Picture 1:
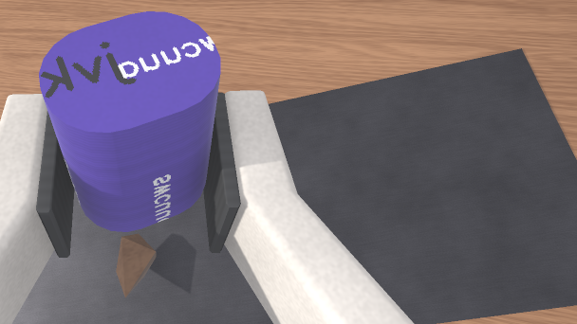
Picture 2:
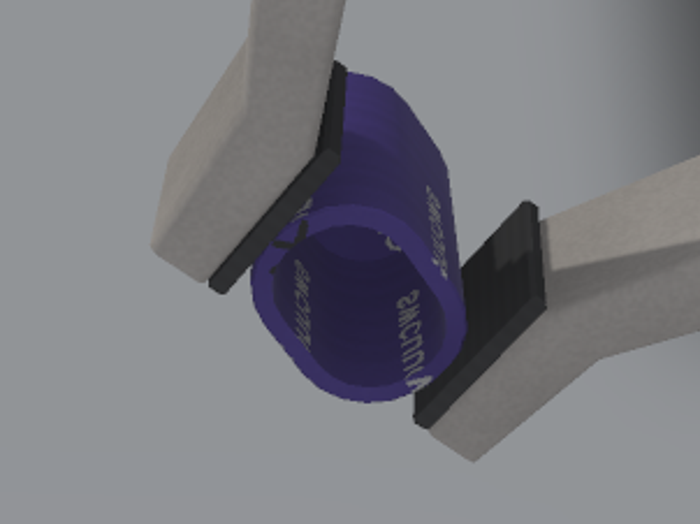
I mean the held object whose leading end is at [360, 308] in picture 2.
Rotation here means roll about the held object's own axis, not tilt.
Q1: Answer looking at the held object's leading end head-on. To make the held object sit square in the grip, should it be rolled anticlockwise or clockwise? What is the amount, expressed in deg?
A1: anticlockwise, 20°
